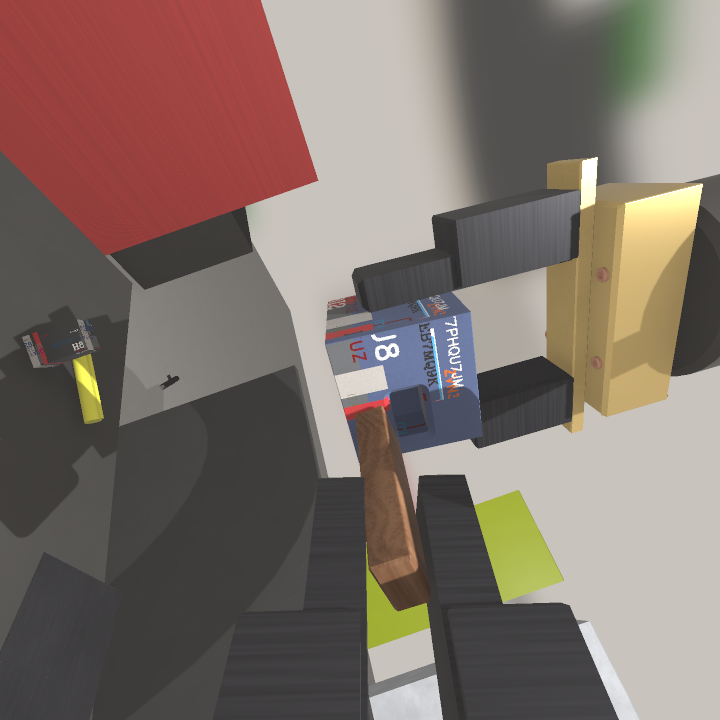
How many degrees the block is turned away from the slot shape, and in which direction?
10° counterclockwise

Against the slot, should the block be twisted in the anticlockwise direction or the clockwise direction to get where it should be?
clockwise

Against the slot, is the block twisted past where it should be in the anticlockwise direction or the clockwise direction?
anticlockwise

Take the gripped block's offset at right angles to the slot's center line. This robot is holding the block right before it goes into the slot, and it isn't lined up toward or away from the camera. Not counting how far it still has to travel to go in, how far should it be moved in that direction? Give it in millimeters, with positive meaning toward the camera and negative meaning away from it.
+1 mm

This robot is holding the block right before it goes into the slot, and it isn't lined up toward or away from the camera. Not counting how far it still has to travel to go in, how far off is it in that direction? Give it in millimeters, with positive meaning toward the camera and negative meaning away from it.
-1 mm

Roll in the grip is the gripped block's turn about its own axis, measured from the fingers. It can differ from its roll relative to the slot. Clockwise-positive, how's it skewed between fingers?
-20°

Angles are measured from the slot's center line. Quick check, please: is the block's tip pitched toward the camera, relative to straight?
Yes

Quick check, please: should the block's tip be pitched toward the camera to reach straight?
No

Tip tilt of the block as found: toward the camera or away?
As found, the tip is tilted 2° toward the camera.

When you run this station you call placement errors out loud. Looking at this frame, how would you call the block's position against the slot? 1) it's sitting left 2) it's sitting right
1

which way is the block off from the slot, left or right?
left

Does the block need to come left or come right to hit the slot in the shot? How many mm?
Right, 11 mm
